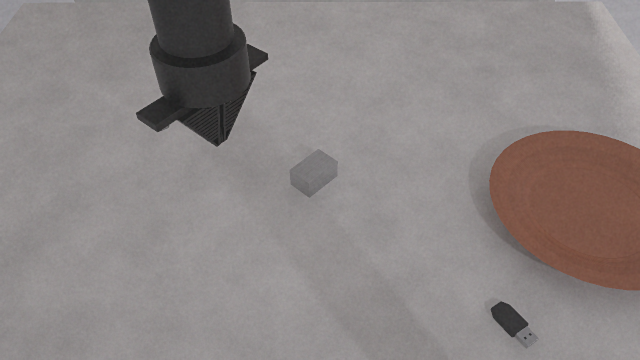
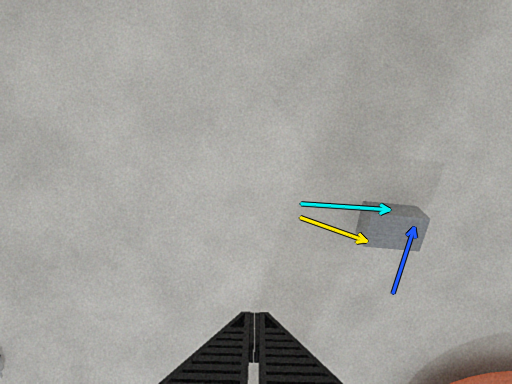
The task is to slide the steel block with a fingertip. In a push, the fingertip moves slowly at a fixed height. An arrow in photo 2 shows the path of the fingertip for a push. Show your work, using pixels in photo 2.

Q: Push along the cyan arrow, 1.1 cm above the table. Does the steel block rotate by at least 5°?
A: Center of mass: [390, 225]
Path: [301, 203] to [388, 209]
Looking along the push, its line passes 1.3 cm left of the center of mass.
Pushing on the left turns it clockwise.
Answer: Yes.
